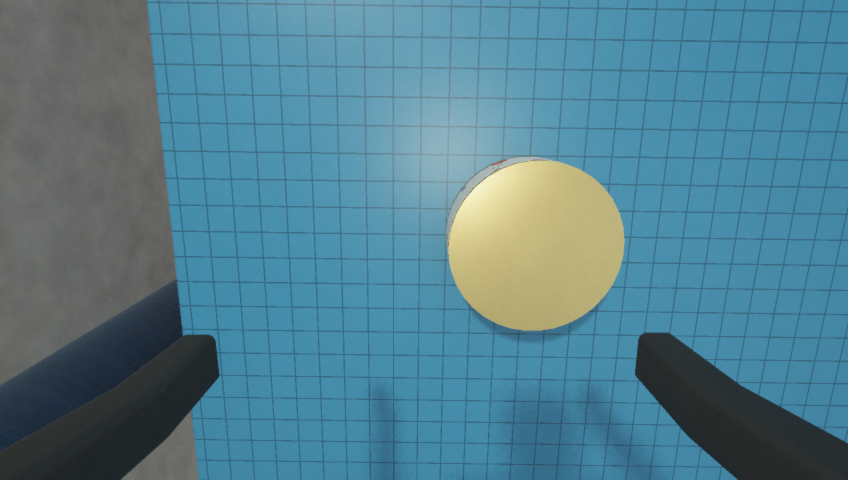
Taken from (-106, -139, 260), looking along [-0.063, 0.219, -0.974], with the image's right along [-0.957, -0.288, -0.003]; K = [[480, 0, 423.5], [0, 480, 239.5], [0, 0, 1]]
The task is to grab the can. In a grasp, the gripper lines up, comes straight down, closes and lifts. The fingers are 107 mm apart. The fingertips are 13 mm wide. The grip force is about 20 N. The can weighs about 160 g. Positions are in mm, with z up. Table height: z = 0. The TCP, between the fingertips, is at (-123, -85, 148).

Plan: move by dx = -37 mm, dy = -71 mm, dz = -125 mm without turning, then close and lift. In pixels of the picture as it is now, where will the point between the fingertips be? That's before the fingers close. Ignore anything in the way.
(542, 126)

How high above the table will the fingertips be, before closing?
22 mm

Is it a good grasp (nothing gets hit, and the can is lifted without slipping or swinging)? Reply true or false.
false

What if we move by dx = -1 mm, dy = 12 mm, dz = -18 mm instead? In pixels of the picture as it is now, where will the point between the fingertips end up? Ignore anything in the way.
(418, 366)

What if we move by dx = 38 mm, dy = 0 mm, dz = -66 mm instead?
(332, 251)
